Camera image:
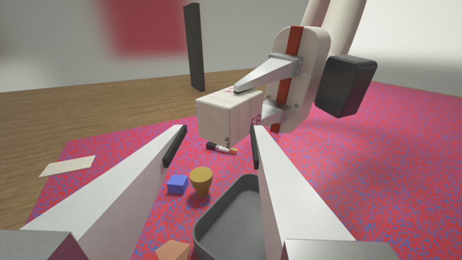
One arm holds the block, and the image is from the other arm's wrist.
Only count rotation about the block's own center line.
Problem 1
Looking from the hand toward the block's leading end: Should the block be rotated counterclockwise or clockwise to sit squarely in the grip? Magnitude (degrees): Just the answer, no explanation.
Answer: 5° counterclockwise
